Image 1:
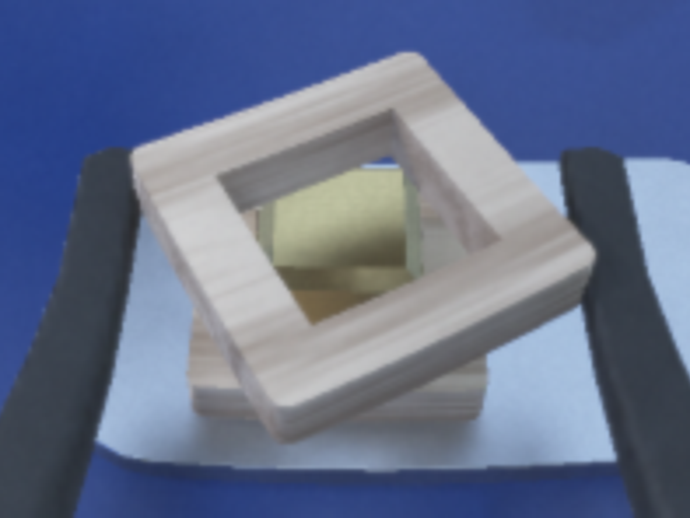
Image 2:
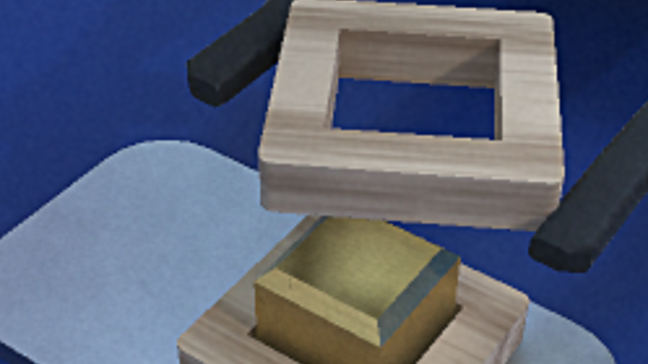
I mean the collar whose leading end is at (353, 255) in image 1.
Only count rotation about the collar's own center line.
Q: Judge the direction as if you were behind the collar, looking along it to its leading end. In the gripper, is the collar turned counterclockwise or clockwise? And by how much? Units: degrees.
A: 29° counterclockwise

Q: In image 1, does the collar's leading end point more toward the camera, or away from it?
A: Away

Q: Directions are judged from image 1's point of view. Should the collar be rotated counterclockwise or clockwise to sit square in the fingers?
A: Clockwise
